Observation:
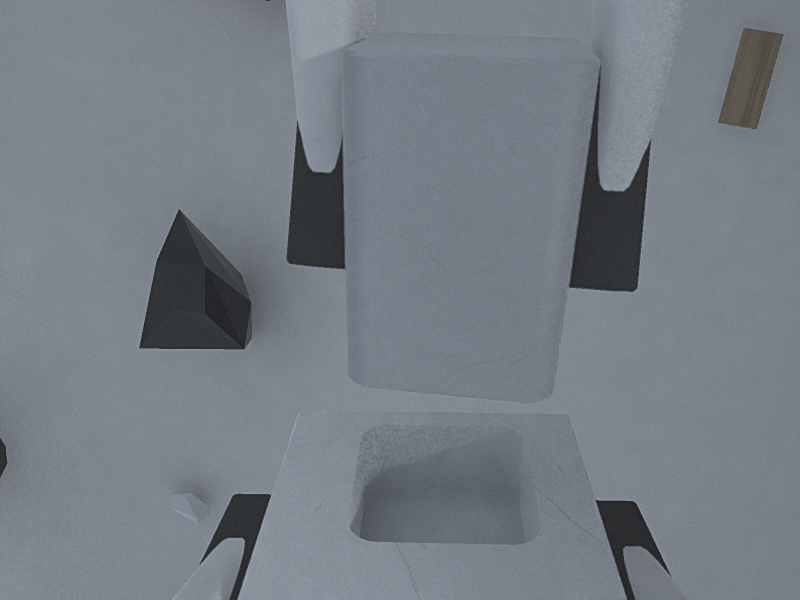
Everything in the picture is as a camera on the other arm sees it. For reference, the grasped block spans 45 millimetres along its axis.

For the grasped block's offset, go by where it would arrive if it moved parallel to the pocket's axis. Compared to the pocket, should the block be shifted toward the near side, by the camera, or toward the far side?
Toward the far side, 2 mm.

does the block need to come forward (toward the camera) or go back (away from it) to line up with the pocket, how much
back, 2 mm
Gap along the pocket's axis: 2.9 cm
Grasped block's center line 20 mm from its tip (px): (461, 226)
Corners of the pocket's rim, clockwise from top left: (363, 424), (521, 426), (545, 545), (344, 541)
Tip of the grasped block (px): (454, 344)

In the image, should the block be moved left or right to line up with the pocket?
Left

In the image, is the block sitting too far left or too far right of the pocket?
Right

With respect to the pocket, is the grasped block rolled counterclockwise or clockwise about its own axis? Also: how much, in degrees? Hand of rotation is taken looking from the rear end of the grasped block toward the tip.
6° clockwise

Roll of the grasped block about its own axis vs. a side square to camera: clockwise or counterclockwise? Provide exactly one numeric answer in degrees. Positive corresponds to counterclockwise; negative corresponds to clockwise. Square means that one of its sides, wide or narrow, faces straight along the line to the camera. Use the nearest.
-3

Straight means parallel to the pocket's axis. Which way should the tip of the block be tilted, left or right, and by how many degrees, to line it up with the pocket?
Right, 2 degrees

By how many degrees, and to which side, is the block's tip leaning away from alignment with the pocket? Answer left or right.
2 degrees, left
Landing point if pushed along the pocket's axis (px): (451, 486)

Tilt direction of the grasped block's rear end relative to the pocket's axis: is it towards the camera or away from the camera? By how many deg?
1° towards
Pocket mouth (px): (443, 477)
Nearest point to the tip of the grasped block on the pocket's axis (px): (444, 337)
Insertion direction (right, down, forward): [0.02, 0.91, 0.42]
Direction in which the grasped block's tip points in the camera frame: [-0.02, 0.90, 0.44]
